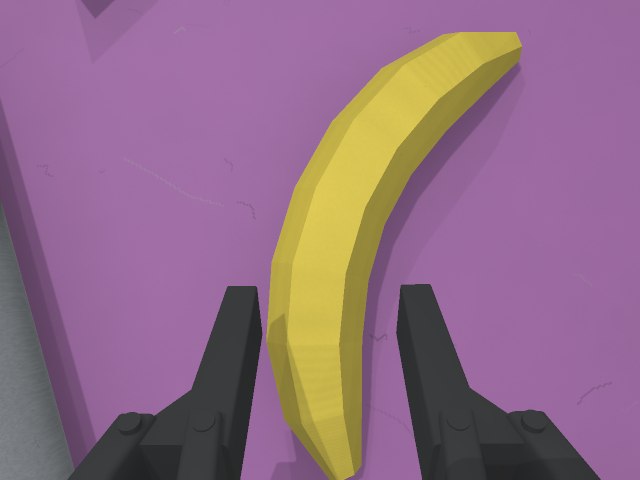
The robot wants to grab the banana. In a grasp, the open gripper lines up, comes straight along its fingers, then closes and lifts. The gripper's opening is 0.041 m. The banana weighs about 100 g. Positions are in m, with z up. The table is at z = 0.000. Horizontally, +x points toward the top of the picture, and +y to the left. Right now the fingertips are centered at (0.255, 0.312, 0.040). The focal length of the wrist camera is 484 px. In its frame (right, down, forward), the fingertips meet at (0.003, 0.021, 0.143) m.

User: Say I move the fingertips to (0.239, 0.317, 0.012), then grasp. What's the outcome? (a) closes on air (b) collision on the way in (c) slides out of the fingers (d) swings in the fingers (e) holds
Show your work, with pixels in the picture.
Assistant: Open fingertips: (256, 355) and (374, 354)
Their height above the table: 0.012 m
Way in: clear.
The fingers overlap it by 0.022 m from their tips.
Width at the pads: 0.032 m
Once gripped, the pads press on it about 10° from head-on.
Weight: about 100 g
Center of mass: (362, 216)
The pads can hold that.
Answer: e
